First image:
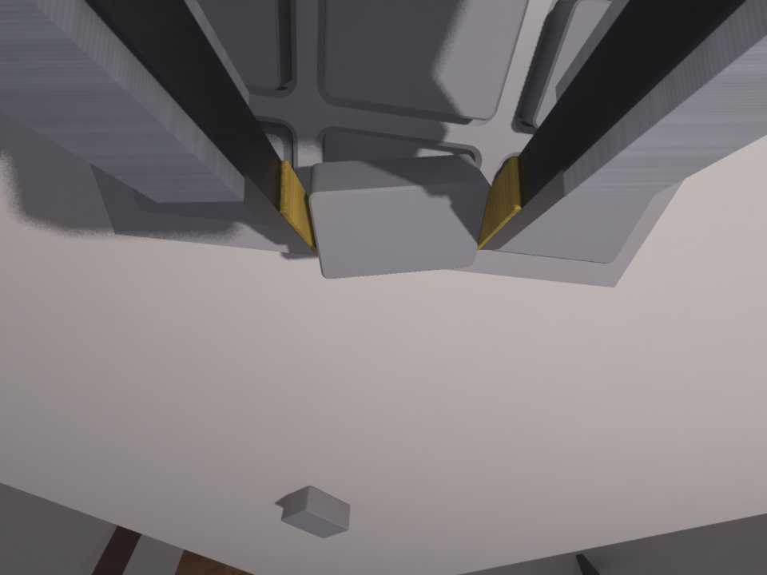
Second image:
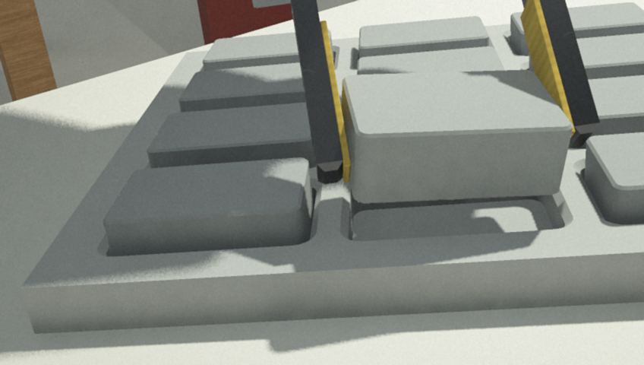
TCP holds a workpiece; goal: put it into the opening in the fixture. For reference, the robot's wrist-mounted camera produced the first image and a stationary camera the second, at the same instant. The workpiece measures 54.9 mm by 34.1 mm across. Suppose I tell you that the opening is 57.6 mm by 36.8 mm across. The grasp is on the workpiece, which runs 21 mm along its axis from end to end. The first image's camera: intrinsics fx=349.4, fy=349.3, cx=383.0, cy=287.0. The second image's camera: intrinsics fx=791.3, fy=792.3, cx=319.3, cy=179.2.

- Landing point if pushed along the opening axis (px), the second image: (446, 200)
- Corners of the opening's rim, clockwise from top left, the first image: (321, 130), (479, 152), (454, 240), (319, 224)
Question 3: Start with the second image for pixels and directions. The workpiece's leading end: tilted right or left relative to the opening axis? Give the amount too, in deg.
8° left
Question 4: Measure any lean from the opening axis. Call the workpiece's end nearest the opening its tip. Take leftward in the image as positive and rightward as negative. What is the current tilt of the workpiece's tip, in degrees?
8°
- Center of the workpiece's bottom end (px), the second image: (444, 165)
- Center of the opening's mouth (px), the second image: (450, 198)
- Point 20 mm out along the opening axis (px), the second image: (447, 134)
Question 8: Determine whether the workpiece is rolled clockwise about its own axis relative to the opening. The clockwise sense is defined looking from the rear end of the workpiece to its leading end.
No
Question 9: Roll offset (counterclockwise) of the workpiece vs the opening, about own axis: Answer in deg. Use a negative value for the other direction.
8
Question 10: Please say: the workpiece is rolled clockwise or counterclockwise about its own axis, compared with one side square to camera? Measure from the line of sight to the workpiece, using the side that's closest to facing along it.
Counterclockwise
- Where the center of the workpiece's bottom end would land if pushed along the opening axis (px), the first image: (391, 191)
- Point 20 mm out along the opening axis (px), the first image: (396, 212)
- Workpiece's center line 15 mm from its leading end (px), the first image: (398, 225)
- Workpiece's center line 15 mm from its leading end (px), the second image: (450, 118)
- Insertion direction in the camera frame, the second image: [0.11, 0.89, 0.44]
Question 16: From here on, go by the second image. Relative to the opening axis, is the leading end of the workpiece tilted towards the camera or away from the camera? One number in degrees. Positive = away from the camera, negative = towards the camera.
7
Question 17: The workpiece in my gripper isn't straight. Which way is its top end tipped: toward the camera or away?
Toward the camera.
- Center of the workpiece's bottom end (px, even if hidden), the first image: (392, 202)
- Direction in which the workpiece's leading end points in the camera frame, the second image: [-0.01, 0.84, 0.55]
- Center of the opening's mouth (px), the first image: (394, 190)
